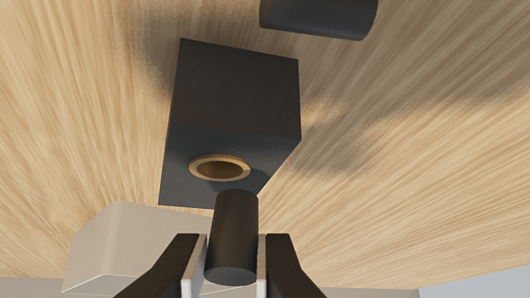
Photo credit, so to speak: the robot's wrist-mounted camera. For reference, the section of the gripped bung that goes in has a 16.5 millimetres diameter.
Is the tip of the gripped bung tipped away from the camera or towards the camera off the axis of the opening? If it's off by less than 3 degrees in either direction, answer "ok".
Away

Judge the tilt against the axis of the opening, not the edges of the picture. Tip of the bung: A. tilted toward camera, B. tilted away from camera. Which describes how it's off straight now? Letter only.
B

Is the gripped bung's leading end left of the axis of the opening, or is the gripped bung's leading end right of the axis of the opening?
Right

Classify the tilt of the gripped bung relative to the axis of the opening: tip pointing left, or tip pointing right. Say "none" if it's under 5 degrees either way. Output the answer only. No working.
none
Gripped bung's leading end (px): (237, 199)
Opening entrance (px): (219, 170)
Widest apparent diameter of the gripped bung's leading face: 42 px
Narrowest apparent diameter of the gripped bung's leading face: 21 px
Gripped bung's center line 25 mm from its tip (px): (231, 267)
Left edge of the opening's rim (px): (196, 169)
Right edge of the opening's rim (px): (243, 171)
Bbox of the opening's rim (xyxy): [196, 160, 243, 178]
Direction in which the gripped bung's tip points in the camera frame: [0.04, -0.80, 0.60]
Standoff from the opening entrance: 11 mm
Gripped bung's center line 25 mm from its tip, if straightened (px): (235, 271)
